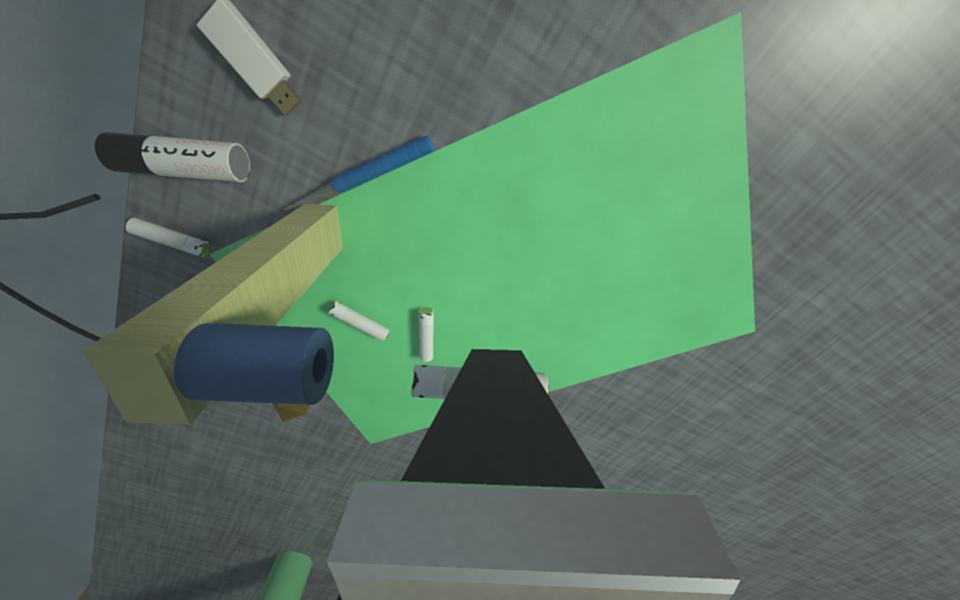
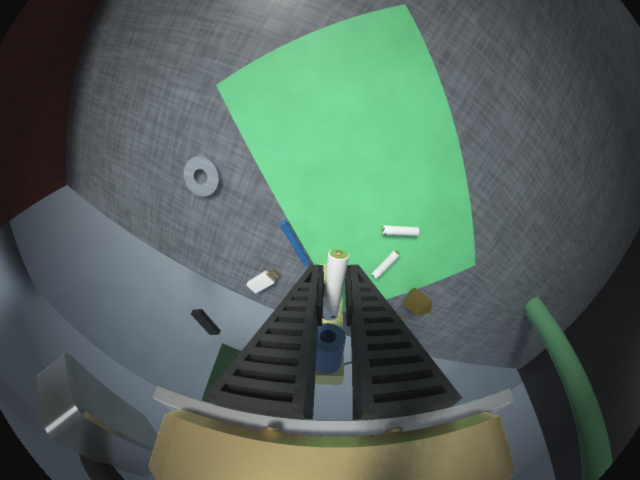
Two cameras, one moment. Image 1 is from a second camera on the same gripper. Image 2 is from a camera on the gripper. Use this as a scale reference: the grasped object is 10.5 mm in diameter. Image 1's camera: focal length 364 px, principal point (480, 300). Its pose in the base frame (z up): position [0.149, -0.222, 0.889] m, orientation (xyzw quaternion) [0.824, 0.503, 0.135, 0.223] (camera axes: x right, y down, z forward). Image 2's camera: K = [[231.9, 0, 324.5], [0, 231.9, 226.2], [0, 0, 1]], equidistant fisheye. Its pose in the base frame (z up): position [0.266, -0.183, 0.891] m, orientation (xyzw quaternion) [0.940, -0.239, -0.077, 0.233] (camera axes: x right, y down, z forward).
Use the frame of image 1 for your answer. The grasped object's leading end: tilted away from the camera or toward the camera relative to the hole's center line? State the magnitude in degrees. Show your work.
If it were straight, the grasped object would be seen about 82° from end-on
It's seen about 87° from end-on
Its back end leans 87 - 82 = 5° away from the camera, so its leading end points toward the camera
Final answer: toward, 5°
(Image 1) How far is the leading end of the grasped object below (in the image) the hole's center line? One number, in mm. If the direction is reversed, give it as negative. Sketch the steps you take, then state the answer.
Leading end at (412, 380), hole at (320, 365)
Gap along the axis ≈ 32.0 mm
Pushed straight in, it lands at (313, 376)
Its miss has a component of 11.2 px down in the image
Scale that way ≈ 3.11 px/mm
Offset = 11.2 / 3.11 = 3.6 mm
Final answer: +3.6
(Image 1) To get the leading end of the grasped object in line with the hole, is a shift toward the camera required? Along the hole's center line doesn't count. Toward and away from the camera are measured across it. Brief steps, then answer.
Image 1: leading end at (412, 380), hole at (320, 365)
Image 2: leading end at (328, 314), hole at (328, 336)
Let g be the gap along the axis, d the offset away from image 1's camera, and s the offset downward in image 1
s ≈ 3.6 mm
In image 1 it looks 28.1 mm out along the axis: 0.93 g + 0.37 d - 0.01 s = 28.1
In image 2 it looks -0.3 mm across the axis (right is positive): 0.66 d + 0.75 s = -0.3
Solving: g = 32.1 mm, d = -4.5 mm
Final answer: no
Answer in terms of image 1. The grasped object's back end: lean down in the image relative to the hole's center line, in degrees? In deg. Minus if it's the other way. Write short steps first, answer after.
Leading end at (412, 380)
30 mm back along its center line: (503, 385)
If it were straight, that would be at (504, 384)
The difference has a component of 1.8 px down in the image
At about 3.11 px/mm, that's 1.8 / 3.11 = 0.6 mm
Its back end leans asin(0.6 / 30) = 1° that way, so its leading end points up in the image
Final answer: +1
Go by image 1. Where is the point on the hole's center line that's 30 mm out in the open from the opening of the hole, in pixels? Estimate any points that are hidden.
(409, 369)
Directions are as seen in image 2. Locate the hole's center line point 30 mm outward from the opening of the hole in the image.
(329, 309)
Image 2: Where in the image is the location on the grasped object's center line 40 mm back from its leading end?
(337, 260)
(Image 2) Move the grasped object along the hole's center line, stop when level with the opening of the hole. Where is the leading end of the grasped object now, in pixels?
(327, 342)
